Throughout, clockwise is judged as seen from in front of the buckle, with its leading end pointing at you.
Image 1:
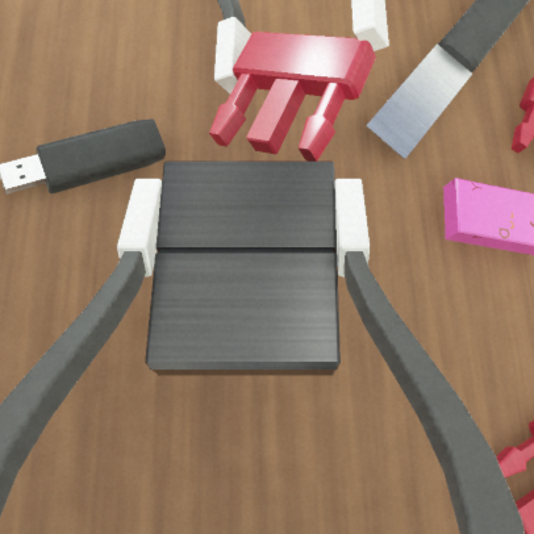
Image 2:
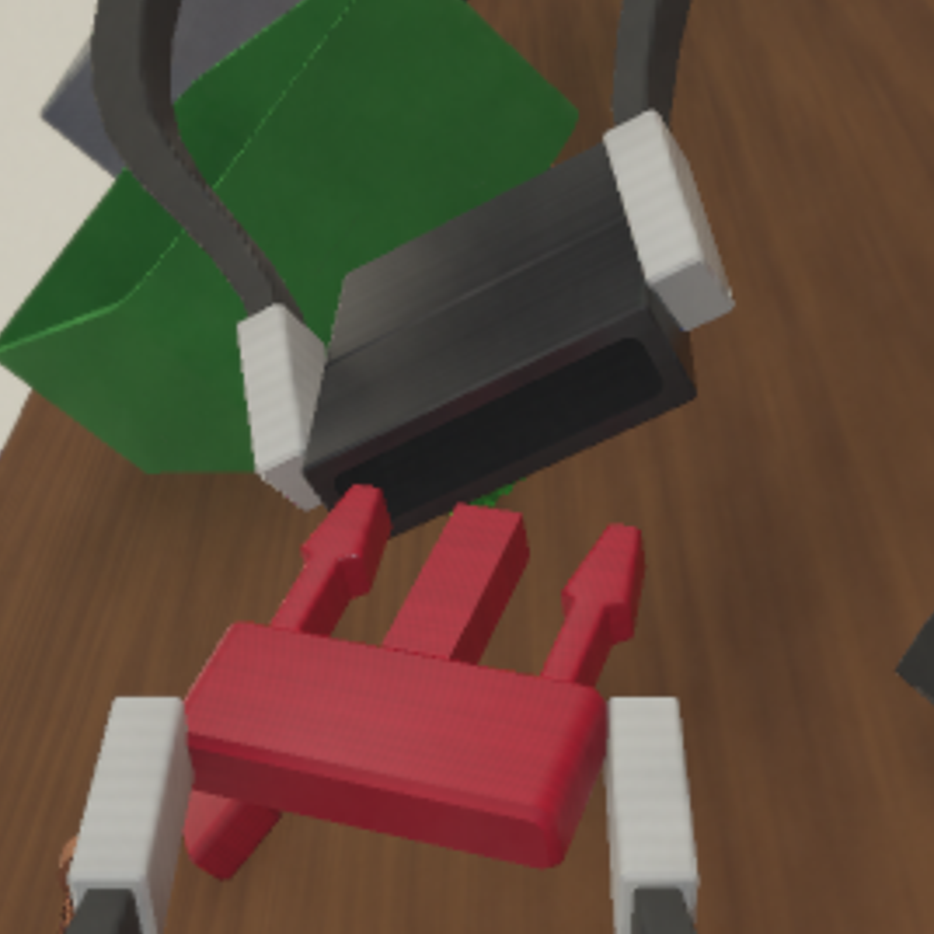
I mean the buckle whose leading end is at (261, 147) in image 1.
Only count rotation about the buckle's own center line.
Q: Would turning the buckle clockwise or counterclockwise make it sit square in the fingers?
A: Counterclockwise
